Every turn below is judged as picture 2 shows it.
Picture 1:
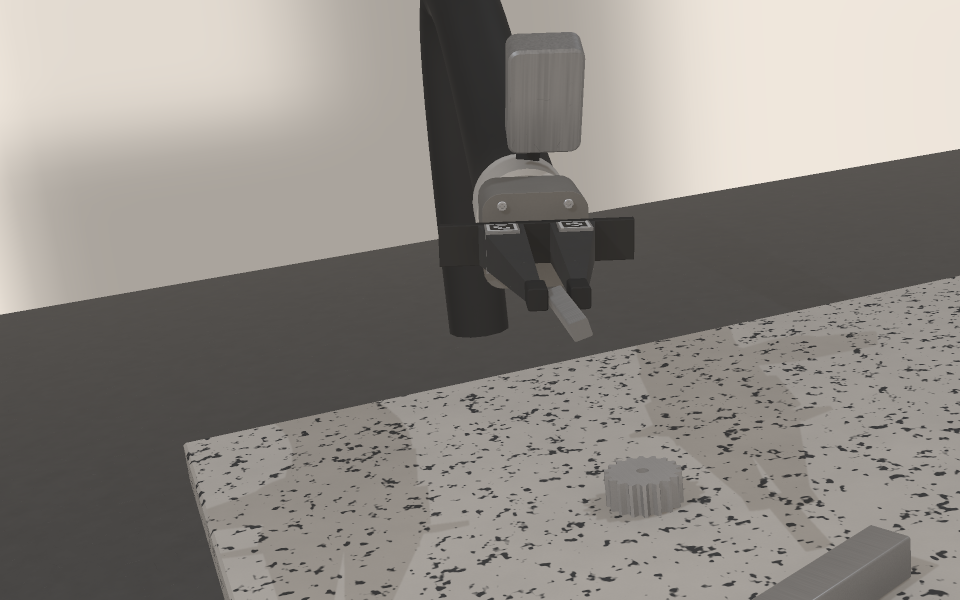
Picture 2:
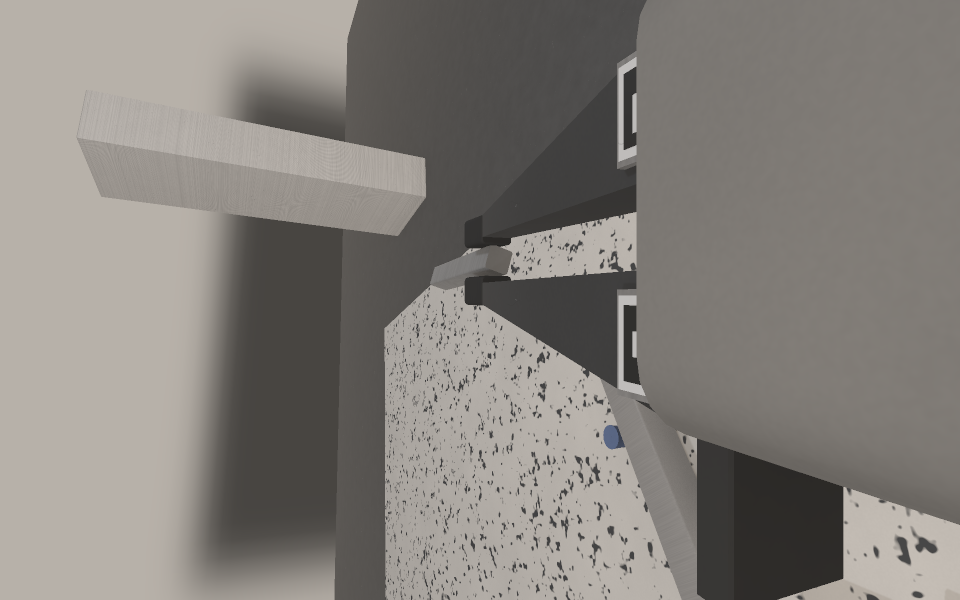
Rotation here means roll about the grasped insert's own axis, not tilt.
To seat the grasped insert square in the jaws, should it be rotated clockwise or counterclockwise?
Counterclockwise
